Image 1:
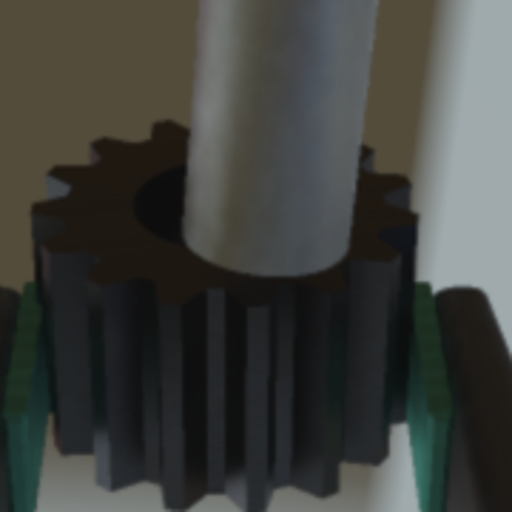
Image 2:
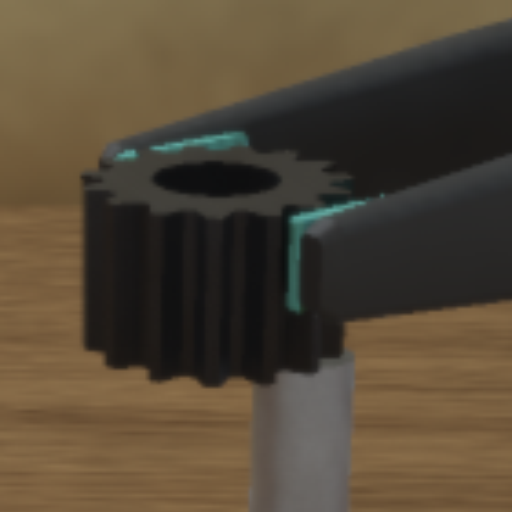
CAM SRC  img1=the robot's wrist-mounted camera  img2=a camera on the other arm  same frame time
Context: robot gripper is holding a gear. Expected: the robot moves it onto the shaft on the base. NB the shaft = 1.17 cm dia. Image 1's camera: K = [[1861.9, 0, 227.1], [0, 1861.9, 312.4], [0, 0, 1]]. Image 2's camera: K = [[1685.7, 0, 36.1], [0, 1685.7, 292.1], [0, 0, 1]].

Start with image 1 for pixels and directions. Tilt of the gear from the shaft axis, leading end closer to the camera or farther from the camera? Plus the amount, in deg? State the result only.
Closer, 4 degrees
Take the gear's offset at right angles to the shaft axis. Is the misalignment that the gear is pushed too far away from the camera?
Yes
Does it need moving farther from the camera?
No.
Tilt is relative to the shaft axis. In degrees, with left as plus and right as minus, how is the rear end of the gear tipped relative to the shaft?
-4°
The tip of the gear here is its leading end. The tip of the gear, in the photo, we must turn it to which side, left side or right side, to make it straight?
right
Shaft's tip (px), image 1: x=265, y=236
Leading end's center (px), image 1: x=225, y=203
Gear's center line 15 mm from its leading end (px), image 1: x=225, y=364
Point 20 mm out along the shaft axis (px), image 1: x=242, y=471
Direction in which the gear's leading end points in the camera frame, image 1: [0.00, -0.84, -0.54]
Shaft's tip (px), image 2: x=304, y=354
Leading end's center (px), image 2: x=212, y=337
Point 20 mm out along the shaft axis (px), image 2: x=309, y=184
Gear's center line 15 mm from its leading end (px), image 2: x=215, y=210
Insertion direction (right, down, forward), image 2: [0.01, 0.97, 0.24]
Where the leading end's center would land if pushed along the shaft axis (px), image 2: x=212, y=364
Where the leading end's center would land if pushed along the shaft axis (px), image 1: x=228, y=165
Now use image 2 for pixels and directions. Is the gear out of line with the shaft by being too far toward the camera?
Yes
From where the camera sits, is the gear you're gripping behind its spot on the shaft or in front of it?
In front
